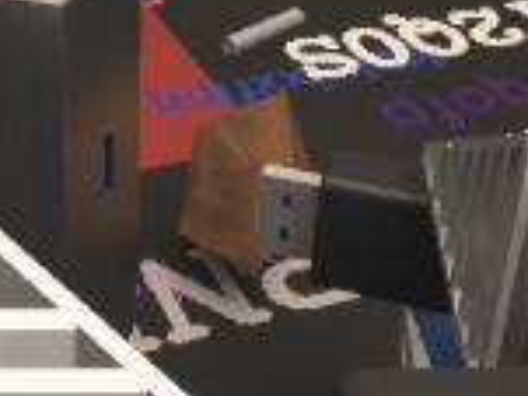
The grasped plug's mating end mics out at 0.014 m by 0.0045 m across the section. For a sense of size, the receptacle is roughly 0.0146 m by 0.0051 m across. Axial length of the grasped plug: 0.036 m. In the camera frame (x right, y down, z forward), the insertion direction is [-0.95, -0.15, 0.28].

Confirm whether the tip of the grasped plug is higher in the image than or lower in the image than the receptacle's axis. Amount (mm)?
0 mm
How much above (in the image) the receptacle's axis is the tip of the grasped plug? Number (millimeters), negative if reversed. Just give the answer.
0
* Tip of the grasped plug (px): (261, 203)
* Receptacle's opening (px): (108, 171)
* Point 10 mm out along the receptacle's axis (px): (168, 184)
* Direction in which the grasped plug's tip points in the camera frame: [-0.95, -0.16, 0.28]
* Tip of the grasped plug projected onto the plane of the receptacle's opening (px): (108, 171)
